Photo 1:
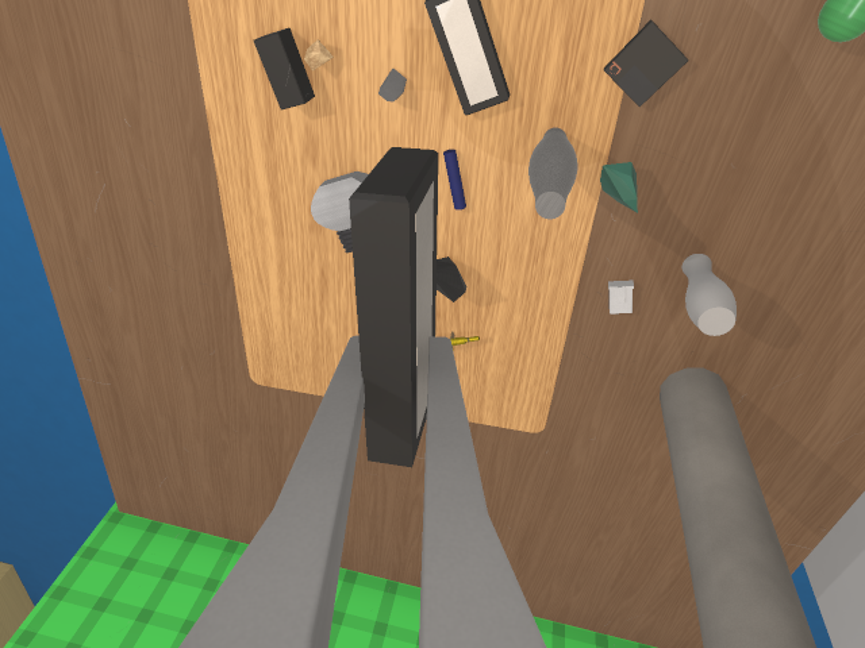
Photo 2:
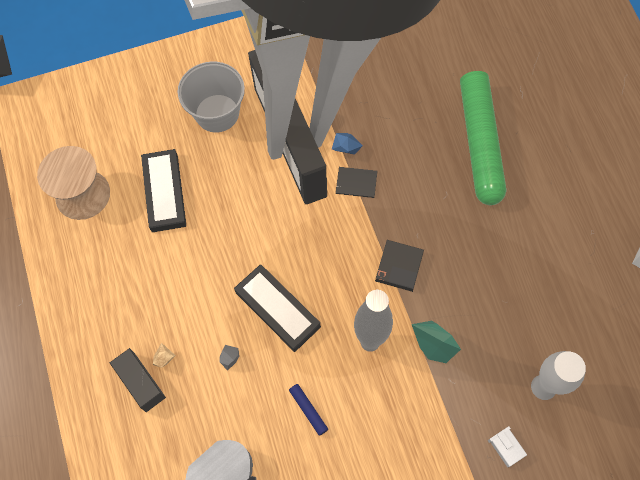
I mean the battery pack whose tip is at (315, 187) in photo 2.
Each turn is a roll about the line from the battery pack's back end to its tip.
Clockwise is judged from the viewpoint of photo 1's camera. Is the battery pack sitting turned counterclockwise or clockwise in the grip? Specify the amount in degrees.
clockwise, 10°
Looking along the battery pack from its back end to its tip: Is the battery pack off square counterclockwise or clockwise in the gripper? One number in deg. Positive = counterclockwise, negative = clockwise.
-10
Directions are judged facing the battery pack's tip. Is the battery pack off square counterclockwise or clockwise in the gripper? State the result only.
counterclockwise
